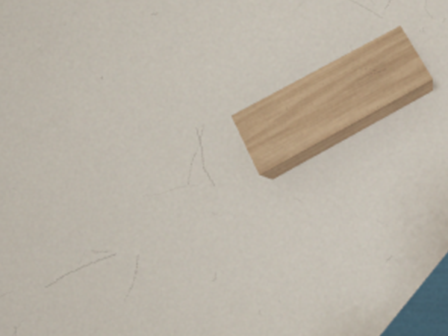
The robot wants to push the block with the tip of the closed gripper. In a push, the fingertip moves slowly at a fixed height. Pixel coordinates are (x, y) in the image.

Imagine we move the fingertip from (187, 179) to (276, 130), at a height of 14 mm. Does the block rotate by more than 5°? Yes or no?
No
